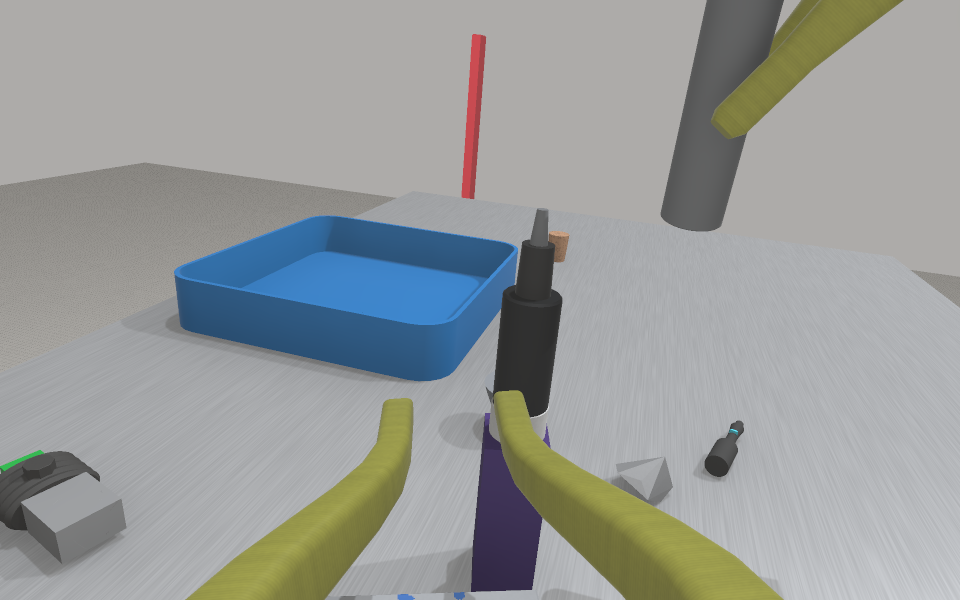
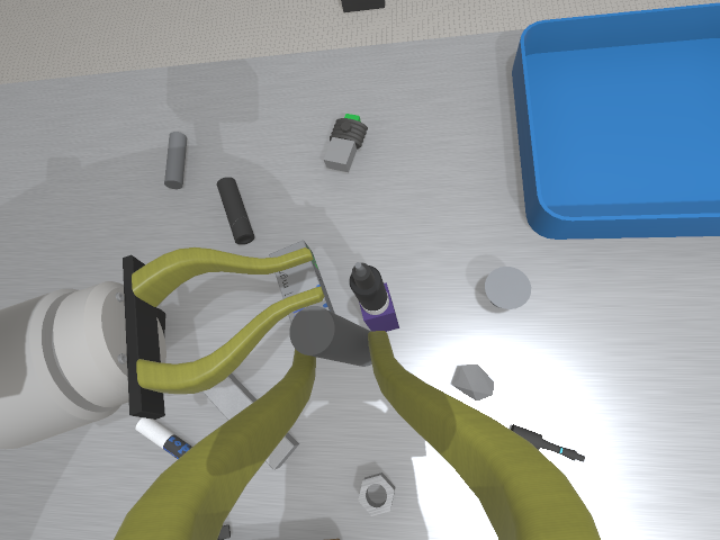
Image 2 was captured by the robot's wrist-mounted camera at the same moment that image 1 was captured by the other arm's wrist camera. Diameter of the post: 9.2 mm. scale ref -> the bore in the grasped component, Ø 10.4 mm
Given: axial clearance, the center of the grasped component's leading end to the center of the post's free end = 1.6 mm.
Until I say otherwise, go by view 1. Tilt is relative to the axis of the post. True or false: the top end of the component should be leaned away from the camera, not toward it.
True
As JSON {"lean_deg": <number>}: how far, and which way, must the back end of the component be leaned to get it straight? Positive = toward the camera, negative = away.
{"lean_deg": -10}
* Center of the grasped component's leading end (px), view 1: [690, 219]
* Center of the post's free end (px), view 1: [542, 209]
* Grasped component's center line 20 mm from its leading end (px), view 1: [711, 134]
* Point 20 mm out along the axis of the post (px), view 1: [552, 124]
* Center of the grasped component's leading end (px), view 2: [364, 348]
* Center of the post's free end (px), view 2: [358, 265]
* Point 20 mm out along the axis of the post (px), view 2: [349, 247]
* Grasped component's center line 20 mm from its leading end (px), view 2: [345, 341]
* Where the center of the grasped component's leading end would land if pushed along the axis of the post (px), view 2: [364, 348]
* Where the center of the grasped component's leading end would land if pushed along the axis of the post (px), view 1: [689, 225]
